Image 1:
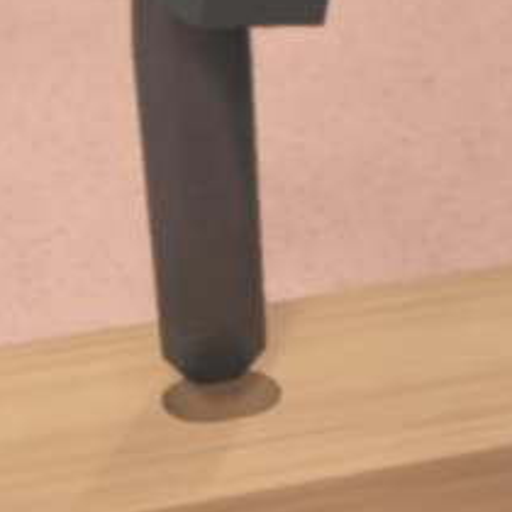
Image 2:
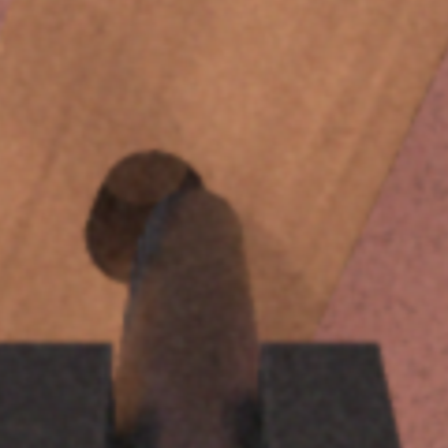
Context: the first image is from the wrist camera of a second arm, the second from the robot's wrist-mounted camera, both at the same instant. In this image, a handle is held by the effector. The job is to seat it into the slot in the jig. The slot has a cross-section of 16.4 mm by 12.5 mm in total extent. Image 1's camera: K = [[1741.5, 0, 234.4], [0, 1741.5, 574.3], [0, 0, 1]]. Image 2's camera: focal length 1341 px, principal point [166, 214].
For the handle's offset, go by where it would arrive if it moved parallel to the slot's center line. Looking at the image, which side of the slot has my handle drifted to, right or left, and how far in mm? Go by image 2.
Right, 4.5 mm

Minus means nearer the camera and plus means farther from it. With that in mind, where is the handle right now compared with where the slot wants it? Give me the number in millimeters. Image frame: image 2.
+2.5 mm

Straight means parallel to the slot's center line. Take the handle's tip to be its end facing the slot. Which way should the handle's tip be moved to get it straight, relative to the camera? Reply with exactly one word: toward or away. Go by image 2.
toward

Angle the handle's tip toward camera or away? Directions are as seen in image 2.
toward

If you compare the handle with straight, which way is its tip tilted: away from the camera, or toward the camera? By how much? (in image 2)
Away from the camera, 2 degrees
